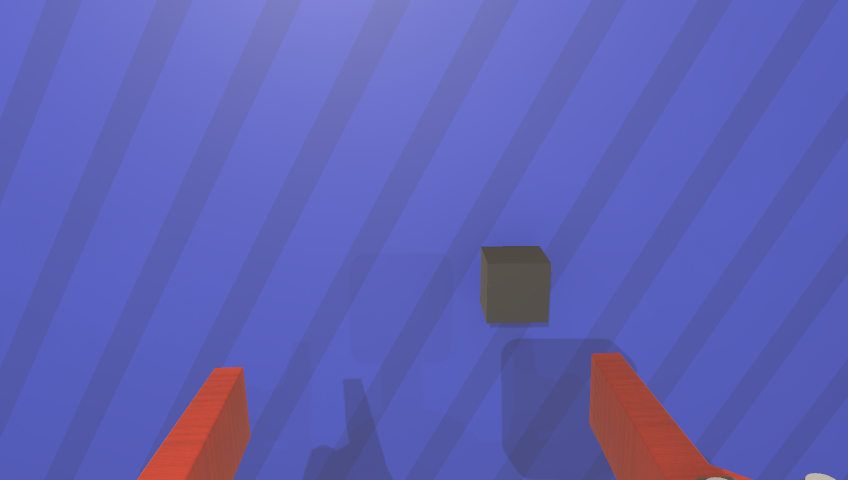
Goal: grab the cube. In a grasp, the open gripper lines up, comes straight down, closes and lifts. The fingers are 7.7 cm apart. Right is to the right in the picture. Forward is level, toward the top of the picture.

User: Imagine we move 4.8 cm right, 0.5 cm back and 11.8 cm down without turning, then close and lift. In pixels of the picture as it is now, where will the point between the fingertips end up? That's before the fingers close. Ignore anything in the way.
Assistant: (537, 260)

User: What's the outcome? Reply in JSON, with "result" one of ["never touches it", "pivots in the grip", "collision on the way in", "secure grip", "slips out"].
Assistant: {"result": "secure grip"}

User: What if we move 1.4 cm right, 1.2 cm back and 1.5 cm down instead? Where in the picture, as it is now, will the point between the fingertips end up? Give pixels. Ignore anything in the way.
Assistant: (475, 411)

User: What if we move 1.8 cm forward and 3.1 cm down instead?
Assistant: (417, 277)
